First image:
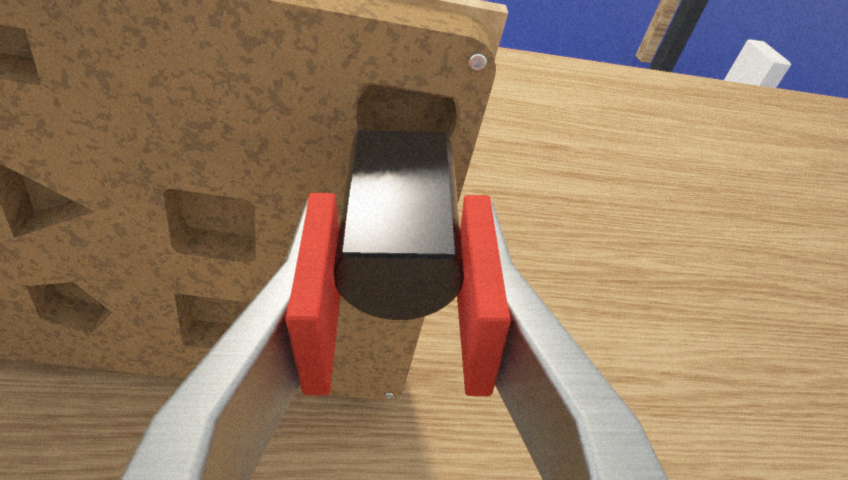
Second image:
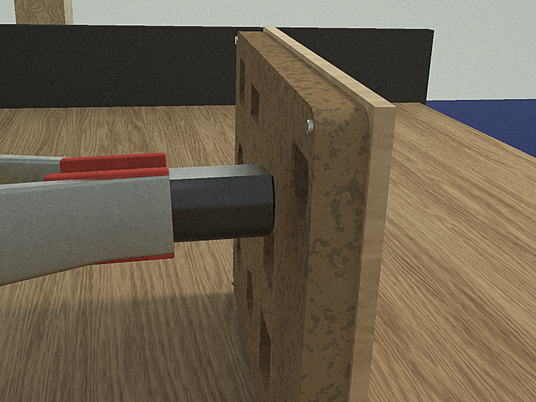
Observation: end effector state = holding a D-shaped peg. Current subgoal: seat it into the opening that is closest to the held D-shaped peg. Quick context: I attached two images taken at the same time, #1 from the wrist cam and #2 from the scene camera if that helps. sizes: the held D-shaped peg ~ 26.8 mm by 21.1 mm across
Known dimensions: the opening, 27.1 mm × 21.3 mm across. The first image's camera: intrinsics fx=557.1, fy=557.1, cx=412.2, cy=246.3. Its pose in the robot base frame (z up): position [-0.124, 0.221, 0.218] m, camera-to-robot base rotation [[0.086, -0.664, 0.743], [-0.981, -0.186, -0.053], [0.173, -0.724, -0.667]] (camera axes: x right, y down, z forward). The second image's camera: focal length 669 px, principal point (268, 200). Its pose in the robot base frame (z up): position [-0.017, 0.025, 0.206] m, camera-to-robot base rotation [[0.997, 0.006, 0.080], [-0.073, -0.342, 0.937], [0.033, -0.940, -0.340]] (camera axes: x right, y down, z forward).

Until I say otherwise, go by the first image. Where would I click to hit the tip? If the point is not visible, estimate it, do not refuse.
(401, 154)
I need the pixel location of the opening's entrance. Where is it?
(406, 119)
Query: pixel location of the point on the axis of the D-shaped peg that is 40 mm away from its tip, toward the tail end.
(399, 265)
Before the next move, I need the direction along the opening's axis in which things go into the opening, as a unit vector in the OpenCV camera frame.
[0.02, -0.68, 0.74]
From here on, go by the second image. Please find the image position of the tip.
(268, 193)
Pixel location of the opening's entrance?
(298, 177)
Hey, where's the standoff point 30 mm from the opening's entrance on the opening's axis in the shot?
(201, 178)
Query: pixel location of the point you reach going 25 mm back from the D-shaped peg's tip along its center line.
(186, 197)
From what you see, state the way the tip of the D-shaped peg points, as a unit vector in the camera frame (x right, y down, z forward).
[0.99, -0.06, 0.15]
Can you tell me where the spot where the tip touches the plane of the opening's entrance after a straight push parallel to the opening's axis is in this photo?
(297, 192)
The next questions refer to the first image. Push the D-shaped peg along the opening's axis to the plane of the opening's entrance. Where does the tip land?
(402, 135)
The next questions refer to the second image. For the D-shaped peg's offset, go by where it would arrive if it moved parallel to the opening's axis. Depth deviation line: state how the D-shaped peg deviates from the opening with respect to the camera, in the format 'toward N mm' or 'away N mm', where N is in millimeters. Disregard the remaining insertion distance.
away 1.8 mm
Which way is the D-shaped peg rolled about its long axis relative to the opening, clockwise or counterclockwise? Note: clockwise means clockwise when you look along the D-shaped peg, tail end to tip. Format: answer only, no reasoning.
Counterclockwise
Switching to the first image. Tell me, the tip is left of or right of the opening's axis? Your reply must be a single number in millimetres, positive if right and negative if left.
-0.8
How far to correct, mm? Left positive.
-0.8 mm
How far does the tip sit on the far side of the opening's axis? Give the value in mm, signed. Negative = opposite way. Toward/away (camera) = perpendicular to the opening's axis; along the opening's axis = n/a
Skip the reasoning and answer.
+5.0
